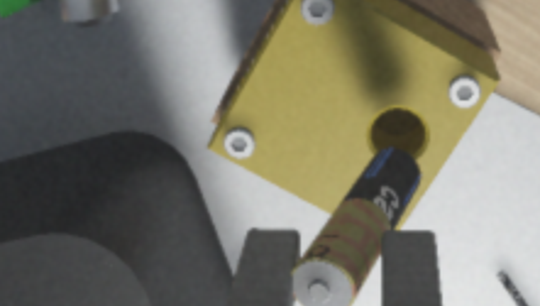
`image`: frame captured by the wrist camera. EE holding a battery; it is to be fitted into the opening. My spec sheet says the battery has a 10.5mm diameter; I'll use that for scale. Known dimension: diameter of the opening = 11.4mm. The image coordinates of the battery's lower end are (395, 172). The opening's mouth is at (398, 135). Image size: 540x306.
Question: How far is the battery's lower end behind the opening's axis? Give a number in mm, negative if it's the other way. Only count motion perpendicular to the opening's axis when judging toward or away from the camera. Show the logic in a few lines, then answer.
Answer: Leading end at (395, 172), opening at (398, 135)
Gap along the axis ≈ 13.4 mm
Pushed straight in, it lands at (394, 145)
Its miss has a component of 9.8 px away from the viewer
Scale that way ≈ 4.52 px/mm
Offset = 9.8 / 4.52 = 2.2 mm
Final answer: 2.2
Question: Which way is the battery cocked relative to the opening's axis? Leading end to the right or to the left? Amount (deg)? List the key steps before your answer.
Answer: Leading end at (395, 172)
30 mm back along its center line: (349, 245)
If it were straight, that would be at (396, 249)
The difference has a component of 47.5 px to the left
At about 6.17 px/mm, that's 47.5 / 6.17 = 7.7 mm
Its tail end leans asin(7.7 / 30) = 15° that way, so its leading end points to the right
Final answer: Right, 15°
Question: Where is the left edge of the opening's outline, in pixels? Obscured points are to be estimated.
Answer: (370, 136)
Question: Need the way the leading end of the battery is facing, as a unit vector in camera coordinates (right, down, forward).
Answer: [0.27, -0.31, 0.91]
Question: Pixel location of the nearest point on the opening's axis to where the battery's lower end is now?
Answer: (398, 162)
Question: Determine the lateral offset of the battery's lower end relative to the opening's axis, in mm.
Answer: 2.3 mm
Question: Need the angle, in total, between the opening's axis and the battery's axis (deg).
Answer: 15°
